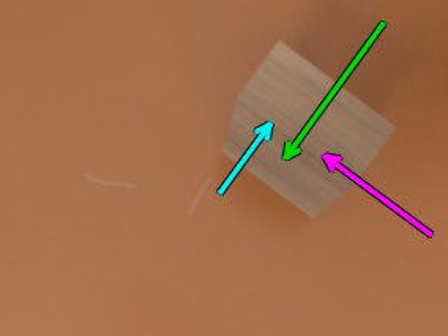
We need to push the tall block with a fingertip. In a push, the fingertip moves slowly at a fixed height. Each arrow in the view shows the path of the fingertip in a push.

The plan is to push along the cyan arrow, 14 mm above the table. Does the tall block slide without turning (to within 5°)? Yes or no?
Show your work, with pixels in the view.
The push goes from [220, 192] to [269, 124].
In the view, it goes mostly up.
The center of mass is at [298, 140]. Projected to the push's height, it's at [290, 152].
The push's line passes left of the center of mass.
Pushing up, left of the center of mass, turns it clockwise.
Answer: No
